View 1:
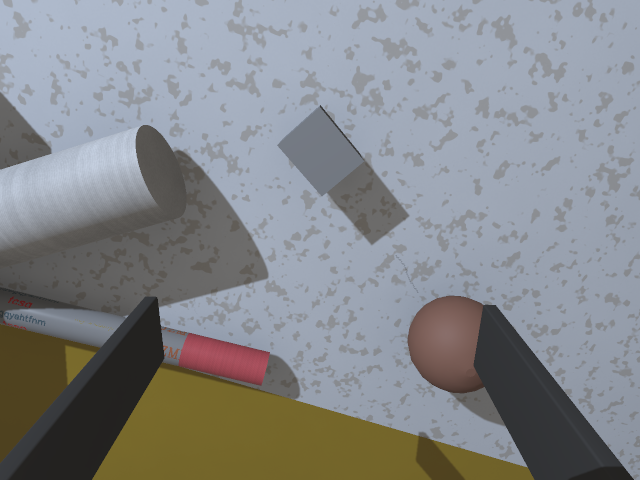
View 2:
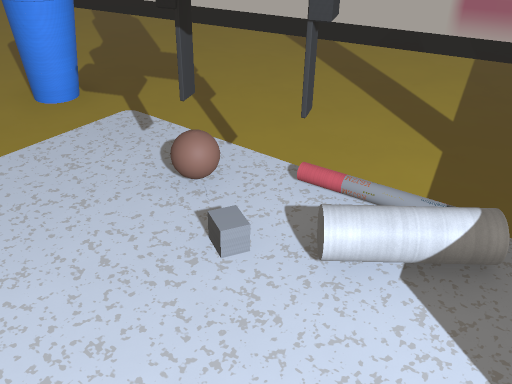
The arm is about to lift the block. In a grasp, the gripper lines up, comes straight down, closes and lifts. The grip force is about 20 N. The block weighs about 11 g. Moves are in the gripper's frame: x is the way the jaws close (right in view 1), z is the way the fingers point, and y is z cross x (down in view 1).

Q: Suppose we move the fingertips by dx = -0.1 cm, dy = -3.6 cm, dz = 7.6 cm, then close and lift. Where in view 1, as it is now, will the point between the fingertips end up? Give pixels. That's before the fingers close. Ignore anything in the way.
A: (321, 148)

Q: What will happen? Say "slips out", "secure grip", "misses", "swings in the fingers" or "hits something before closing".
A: secure grip
